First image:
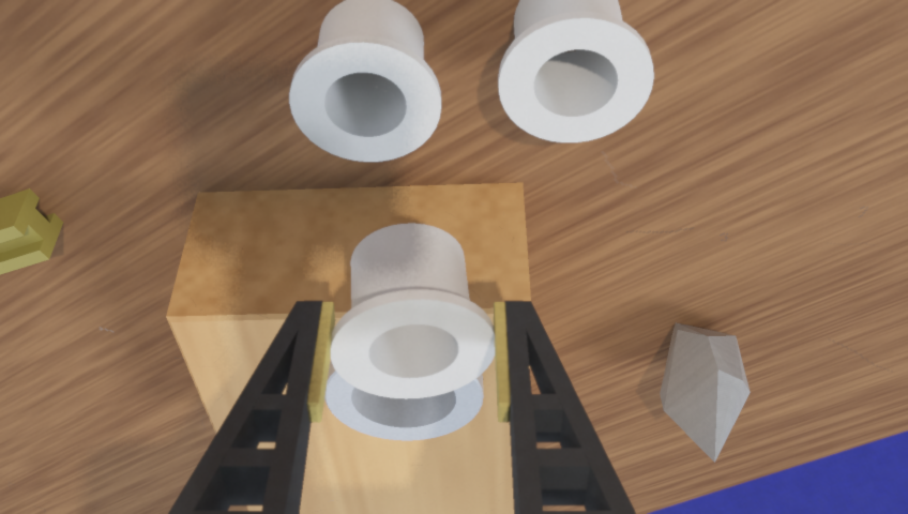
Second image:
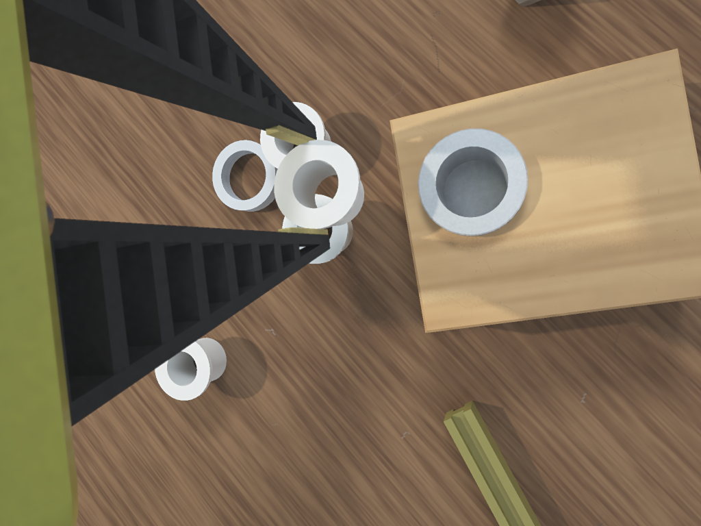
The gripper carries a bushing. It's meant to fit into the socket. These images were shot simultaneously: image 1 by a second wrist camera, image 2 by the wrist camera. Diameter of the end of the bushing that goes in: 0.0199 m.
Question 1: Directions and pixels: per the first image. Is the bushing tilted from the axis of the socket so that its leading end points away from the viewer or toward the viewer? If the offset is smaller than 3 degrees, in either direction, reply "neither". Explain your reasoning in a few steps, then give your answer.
If it were straight, the bushing would be seen about 48° from end-on
It's seen about 49° from end-on
Its tail end leans 49 - 48 = 1° away from the viewer, so its leading end points toward the viewer
So: neither

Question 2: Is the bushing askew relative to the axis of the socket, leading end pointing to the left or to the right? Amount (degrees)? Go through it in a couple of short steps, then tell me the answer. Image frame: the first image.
Leading end at x=407, y=262
10 mm back along its center line: x=410, y=307
If it were straight, that would be at x=405, y=307
The difference has a component of 5.0 px to the right
At about 5.94 px/mm, that's 5.0 / 5.94 = 0.8 mm
Its tail end leans asin(0.8 / 10) = 5° that way, so its leading end points to the left
So: Left, 5 degrees

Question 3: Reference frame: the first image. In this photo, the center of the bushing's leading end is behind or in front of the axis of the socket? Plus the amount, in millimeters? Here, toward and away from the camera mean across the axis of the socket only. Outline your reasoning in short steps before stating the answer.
Leading end at x=407, y=262, socket at x=403, y=399
Gap along the axis ≈ 1.0 mm
Pushed straight in, it lands at x=408, y=258
Its miss has a component of 139.9 px toward the viewer
Scale that way ≈ 3.15 px/mm
Offset = 139.9 / 3.15 = 44.4 mm
So: In front, 44.4 mm
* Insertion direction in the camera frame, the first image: [0.00, -0.74, 0.67]
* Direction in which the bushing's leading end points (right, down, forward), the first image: [-0.08, -0.74, 0.66]
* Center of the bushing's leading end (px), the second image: x=335, y=196
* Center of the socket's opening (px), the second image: x=471, y=181
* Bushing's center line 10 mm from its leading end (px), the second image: x=325, y=190
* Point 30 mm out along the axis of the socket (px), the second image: x=465, y=166
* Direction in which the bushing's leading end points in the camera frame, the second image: [0.28, 0.06, 0.96]
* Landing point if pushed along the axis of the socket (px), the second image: x=336, y=196

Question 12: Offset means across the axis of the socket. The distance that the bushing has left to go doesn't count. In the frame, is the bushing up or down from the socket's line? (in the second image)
It's down from the line in the frame.

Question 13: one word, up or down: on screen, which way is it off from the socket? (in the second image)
down

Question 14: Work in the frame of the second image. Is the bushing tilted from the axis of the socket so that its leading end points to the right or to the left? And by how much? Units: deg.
0 degrees
